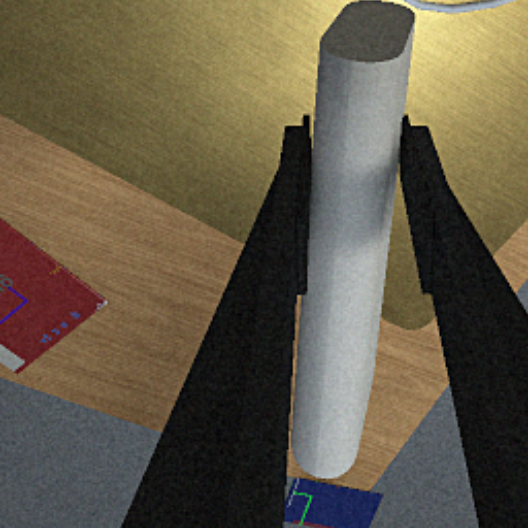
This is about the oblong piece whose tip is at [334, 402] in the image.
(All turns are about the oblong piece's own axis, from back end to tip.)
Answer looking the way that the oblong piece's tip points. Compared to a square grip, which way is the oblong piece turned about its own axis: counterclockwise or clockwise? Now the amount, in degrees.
clockwise, 15°
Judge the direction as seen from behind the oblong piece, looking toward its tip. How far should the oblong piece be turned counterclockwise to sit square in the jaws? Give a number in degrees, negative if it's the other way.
15
